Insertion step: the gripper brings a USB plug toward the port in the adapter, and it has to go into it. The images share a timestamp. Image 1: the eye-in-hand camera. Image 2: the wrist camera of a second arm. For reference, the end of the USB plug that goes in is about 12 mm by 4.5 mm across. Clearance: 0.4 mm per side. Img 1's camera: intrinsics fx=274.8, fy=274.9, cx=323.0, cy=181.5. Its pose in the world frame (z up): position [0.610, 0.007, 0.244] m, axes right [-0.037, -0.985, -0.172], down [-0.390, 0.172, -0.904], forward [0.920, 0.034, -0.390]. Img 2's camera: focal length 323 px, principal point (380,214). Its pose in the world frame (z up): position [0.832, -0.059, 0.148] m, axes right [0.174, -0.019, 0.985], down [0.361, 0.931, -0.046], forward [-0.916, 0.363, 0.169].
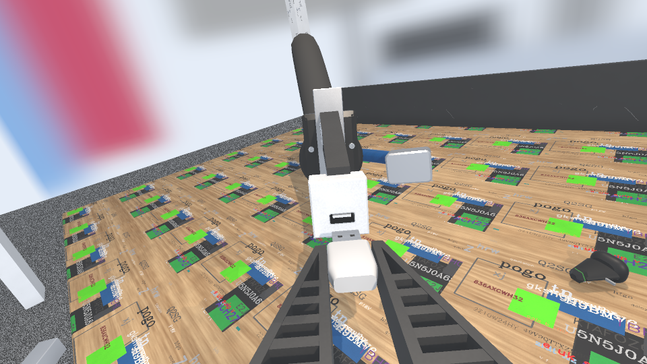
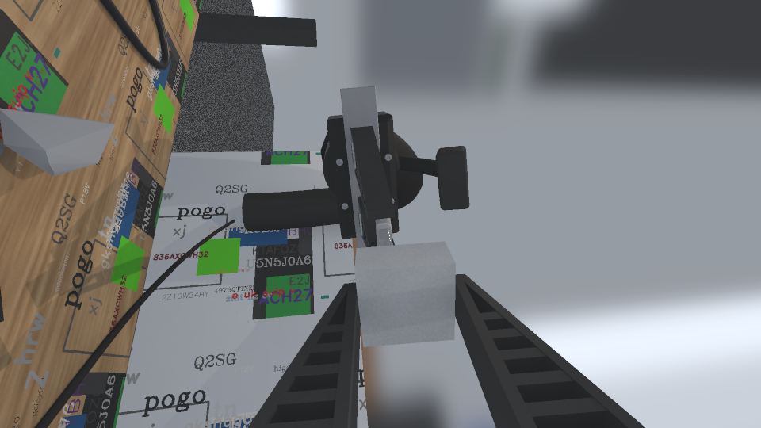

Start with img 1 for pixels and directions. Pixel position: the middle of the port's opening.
(342,218)

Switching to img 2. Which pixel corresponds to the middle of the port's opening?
(388,278)

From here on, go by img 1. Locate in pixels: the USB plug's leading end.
(345,234)

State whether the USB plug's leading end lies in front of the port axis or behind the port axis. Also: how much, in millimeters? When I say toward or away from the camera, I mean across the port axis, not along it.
0.0 mm

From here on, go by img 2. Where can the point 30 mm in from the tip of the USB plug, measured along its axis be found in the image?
(383,225)

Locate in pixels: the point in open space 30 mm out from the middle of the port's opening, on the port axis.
(384,241)

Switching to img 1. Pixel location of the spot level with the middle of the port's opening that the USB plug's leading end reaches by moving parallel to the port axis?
(342,218)

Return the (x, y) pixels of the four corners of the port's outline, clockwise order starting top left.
(329,214), (354,212), (354,221), (330,223)

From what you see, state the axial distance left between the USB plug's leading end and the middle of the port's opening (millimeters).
19.3 mm

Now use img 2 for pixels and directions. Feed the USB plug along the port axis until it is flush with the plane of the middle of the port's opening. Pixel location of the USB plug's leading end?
(388,278)

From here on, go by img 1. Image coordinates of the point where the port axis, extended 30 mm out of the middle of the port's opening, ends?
(347,246)

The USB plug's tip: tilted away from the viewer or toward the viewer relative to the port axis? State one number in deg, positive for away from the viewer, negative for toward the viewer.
0

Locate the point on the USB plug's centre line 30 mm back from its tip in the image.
(353,273)

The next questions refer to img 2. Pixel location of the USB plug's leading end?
(385,253)

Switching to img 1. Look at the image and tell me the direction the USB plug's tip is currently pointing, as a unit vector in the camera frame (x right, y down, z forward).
[-0.01, -0.26, 0.97]
